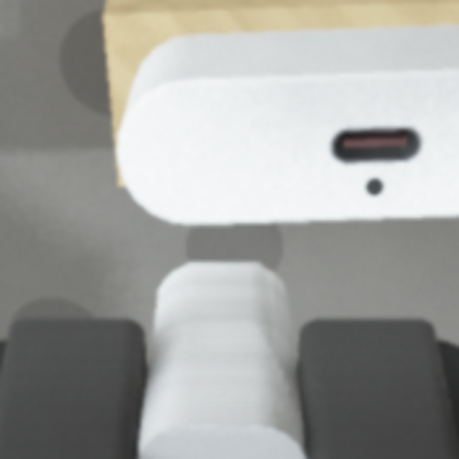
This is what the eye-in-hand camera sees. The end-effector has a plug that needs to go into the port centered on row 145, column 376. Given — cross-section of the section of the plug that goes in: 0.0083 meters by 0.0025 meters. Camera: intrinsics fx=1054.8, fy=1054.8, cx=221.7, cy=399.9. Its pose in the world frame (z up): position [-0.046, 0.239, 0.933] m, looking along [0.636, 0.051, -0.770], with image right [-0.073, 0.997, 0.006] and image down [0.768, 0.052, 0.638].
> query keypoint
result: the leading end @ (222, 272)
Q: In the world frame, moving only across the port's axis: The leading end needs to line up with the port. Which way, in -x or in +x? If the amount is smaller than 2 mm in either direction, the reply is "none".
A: -x
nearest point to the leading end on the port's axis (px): (393, 187)
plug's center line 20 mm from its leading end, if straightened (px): (223, 373)
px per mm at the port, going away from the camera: 9.4
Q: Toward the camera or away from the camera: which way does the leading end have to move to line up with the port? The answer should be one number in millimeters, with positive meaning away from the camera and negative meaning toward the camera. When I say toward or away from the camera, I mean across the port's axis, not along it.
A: -5.1
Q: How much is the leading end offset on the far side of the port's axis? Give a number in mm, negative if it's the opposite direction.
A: 5.1
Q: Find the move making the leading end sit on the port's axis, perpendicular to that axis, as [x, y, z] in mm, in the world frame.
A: [-9.6, 15.2, -1.3]
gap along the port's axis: 13.1 mm
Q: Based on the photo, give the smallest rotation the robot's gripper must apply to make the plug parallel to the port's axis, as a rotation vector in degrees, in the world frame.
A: [0, 1, 0]
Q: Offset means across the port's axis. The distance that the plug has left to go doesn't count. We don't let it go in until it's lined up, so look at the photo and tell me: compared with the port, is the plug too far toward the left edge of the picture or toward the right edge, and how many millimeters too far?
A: Toward the left edge, 17.3 mm
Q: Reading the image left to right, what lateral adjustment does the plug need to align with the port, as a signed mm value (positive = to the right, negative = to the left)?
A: +17.3 mm
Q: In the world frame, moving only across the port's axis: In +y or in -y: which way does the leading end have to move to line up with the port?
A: +y
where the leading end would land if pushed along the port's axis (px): (222, 223)
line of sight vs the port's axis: 18.8°
